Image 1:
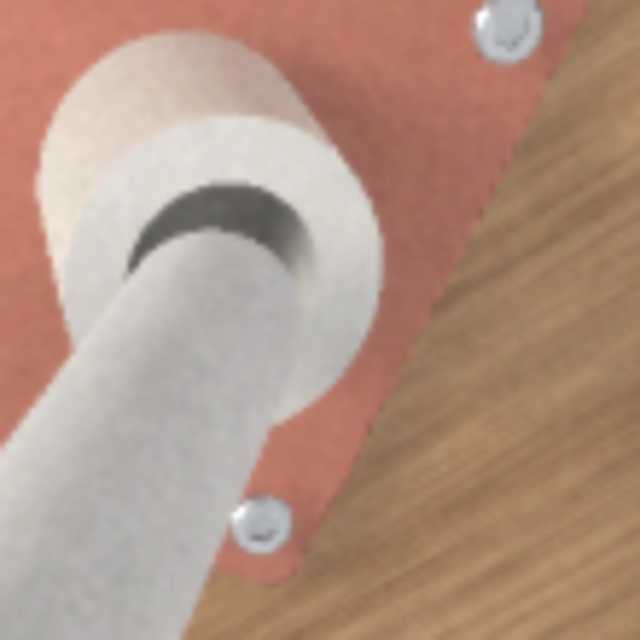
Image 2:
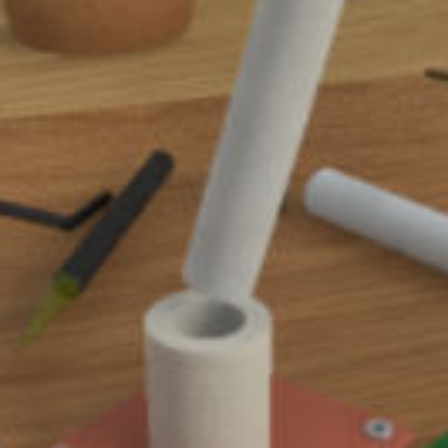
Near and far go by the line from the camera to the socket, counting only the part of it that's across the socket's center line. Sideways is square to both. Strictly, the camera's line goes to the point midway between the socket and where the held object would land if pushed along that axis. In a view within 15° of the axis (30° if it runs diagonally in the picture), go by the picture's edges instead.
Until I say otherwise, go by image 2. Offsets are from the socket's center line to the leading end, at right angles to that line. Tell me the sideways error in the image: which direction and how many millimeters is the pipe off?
Right, 1.8 mm

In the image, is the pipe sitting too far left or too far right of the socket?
Right

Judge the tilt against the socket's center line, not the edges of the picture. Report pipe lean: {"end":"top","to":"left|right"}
{"end":"top","to":"right"}

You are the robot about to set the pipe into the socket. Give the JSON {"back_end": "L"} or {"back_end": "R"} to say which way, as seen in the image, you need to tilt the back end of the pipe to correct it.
{"back_end": "L"}

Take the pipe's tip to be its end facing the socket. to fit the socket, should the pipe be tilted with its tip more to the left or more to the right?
right

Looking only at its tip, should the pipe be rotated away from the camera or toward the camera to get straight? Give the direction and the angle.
Toward the camera, 7°

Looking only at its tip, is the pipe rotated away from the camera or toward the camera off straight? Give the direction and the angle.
Away from the camera, 7°
